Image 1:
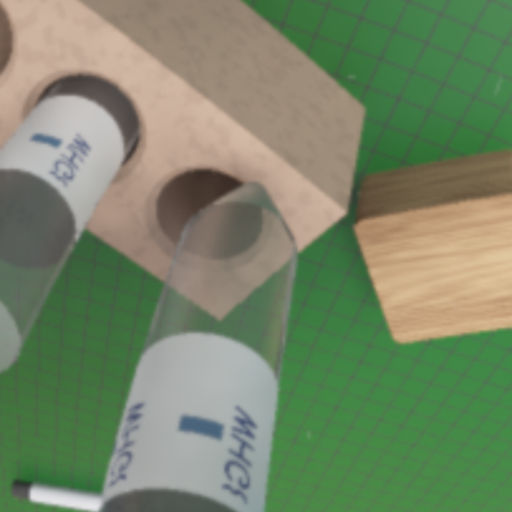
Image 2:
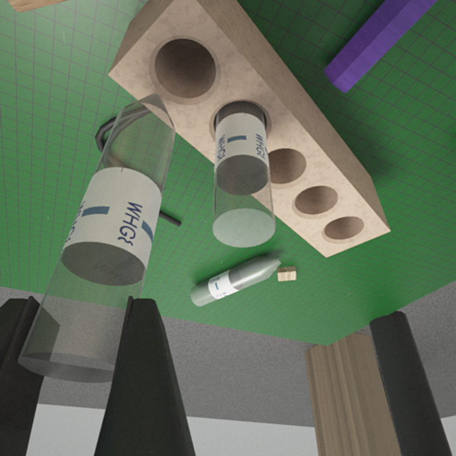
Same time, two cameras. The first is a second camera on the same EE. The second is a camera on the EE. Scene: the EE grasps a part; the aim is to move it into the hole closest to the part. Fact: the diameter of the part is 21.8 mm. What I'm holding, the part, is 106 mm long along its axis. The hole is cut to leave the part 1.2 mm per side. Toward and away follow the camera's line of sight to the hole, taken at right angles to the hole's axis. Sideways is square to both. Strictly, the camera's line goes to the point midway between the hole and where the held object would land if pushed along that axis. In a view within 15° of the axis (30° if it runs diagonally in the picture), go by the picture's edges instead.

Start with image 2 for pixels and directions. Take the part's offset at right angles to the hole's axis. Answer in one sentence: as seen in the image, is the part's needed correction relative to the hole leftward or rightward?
Its needed correction is rightward.
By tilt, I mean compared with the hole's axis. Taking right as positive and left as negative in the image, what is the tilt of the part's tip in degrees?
2.2°
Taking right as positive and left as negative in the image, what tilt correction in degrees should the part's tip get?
-2.2°
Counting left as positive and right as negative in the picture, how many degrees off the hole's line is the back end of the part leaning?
2.2°
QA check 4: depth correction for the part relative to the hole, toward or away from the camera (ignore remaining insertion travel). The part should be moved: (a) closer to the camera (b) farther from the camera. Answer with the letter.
a
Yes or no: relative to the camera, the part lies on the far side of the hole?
Yes
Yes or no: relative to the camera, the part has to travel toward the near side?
Yes
